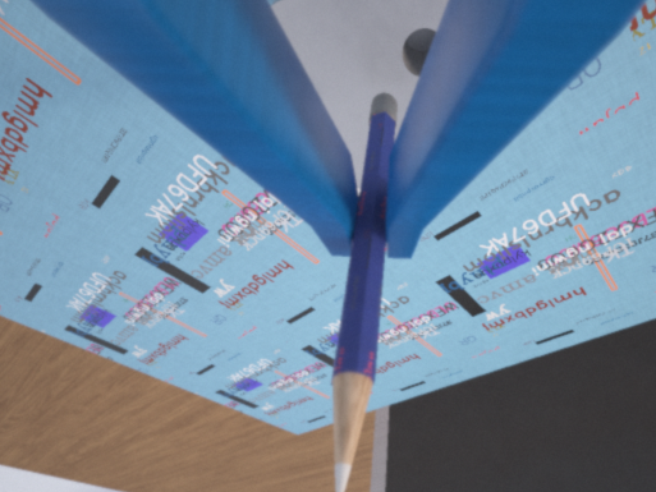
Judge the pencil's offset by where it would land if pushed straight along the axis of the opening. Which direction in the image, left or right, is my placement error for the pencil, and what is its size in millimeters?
Left, 14.5 mm

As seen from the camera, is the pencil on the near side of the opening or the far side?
far
